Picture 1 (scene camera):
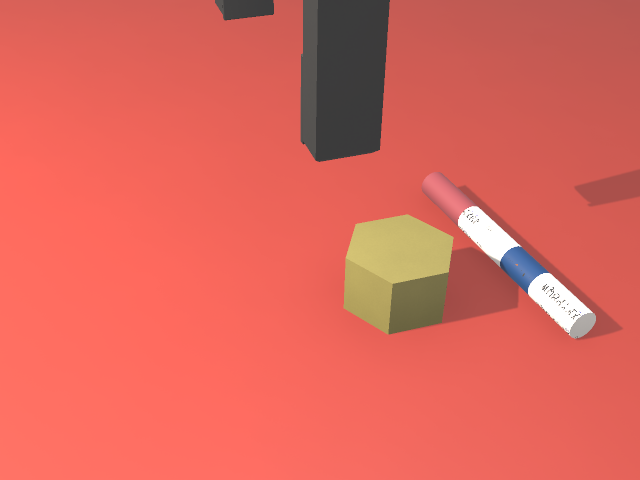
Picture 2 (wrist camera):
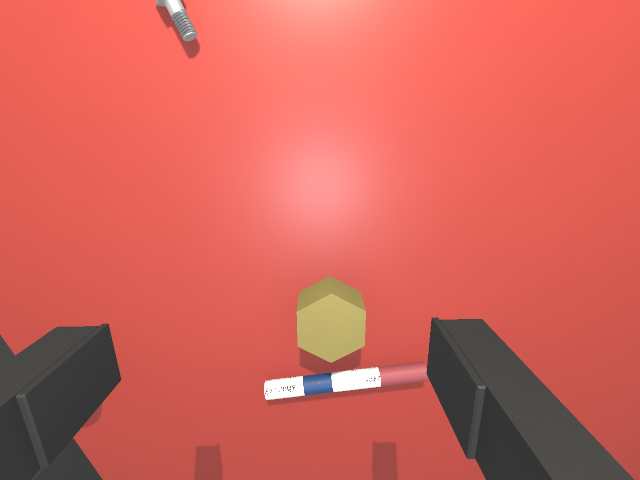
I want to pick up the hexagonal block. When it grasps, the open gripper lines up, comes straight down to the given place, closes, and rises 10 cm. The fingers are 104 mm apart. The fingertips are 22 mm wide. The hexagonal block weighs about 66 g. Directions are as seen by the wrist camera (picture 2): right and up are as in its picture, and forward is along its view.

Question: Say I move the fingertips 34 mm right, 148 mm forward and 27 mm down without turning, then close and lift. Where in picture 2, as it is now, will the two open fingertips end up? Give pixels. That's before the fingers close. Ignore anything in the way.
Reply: [277, 320] and [408, 318]

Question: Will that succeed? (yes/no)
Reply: yes
